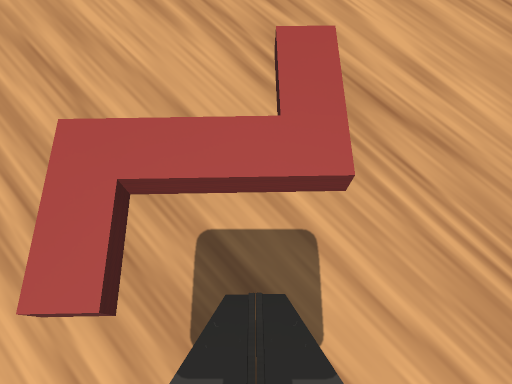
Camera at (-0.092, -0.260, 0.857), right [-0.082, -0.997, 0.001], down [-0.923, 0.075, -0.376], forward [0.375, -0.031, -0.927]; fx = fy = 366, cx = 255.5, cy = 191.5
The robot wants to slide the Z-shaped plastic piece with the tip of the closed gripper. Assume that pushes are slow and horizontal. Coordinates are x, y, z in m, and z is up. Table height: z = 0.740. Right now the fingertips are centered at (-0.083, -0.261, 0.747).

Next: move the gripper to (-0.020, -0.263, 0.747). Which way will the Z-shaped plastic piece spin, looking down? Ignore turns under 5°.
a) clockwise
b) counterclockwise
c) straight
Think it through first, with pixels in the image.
The push goes from (255, 305) to (246, 120).
In the image, it goes mostly up.
The center of mass is at (204, 155).
The push's line passes right of the center of mass.
Pushing up, right of the center of mass, turns it counterclockwise.
Answer: b

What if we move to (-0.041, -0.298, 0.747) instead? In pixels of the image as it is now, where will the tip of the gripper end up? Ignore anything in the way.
(356, 166)

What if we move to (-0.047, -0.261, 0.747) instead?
(245, 190)

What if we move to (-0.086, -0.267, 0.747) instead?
(277, 316)
